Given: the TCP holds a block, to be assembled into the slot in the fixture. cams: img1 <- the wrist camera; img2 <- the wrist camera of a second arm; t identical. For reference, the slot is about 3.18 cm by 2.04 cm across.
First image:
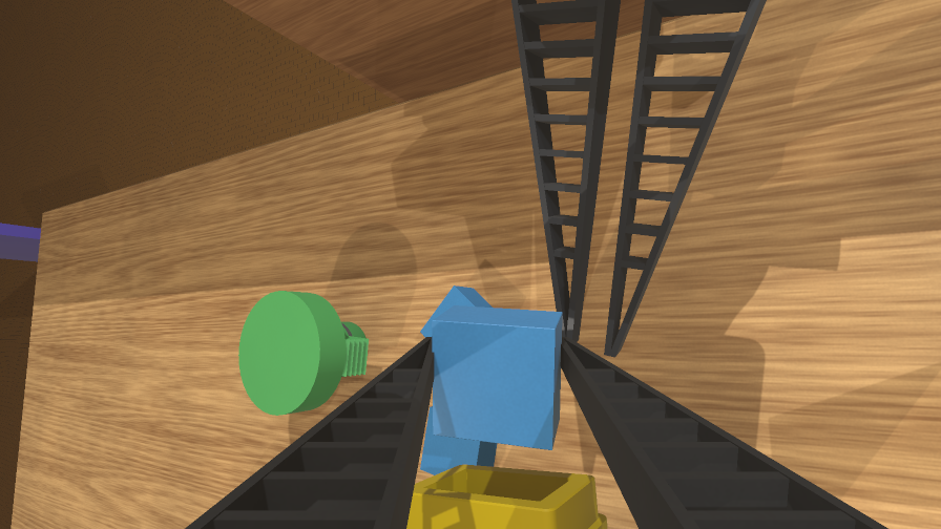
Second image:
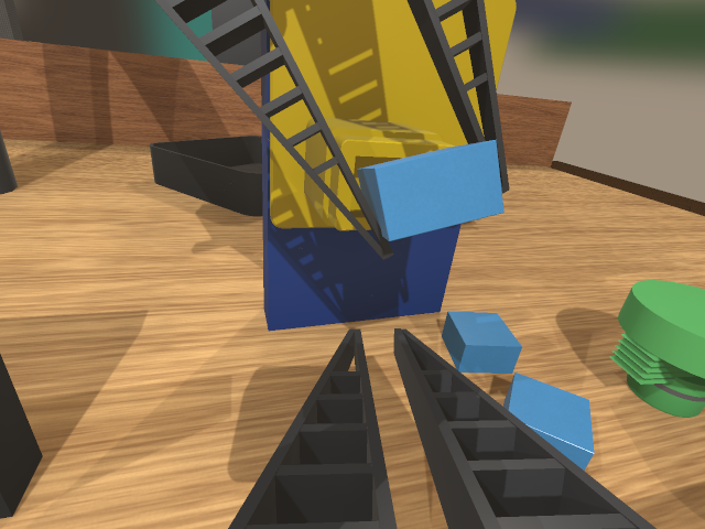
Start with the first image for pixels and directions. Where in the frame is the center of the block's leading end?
(498, 427)
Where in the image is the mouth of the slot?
(498, 482)
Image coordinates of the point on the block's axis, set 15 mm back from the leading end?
(499, 368)
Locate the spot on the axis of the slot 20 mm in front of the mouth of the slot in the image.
(493, 401)
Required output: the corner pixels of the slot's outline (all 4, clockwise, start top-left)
(423, 487), (465, 468), (572, 478), (540, 501)
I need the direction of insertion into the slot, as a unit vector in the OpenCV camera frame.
[0.06, 0.99, -0.16]
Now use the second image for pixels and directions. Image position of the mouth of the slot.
(396, 188)
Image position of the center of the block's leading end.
(407, 186)
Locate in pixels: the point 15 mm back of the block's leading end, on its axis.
(423, 188)
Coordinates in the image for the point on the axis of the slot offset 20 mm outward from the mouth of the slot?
(424, 207)
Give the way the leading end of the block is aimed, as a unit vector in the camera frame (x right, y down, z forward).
[-0.13, -0.24, 0.96]
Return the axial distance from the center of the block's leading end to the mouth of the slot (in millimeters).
14.4
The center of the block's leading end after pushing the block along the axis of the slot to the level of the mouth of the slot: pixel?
(388, 174)
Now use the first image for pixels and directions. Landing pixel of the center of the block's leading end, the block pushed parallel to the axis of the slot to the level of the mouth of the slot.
(502, 489)
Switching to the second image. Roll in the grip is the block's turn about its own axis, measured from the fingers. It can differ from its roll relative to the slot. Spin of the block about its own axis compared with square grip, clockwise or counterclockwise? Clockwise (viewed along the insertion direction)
clockwise
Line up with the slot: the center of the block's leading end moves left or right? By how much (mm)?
3.1 mm right
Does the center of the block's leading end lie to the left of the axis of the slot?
yes
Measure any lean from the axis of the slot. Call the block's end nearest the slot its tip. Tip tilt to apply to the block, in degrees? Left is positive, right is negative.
+10°
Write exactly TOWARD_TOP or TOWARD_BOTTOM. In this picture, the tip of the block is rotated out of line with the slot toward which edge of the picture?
TOWARD_BOTTOM
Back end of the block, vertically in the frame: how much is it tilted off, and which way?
14°, up
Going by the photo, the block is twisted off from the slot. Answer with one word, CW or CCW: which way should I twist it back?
CW
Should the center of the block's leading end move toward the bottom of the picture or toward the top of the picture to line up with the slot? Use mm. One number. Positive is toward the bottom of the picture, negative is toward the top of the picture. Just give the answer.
5.0
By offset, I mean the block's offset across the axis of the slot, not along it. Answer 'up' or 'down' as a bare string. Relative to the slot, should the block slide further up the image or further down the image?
down
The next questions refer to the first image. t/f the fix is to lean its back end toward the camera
false
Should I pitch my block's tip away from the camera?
No.
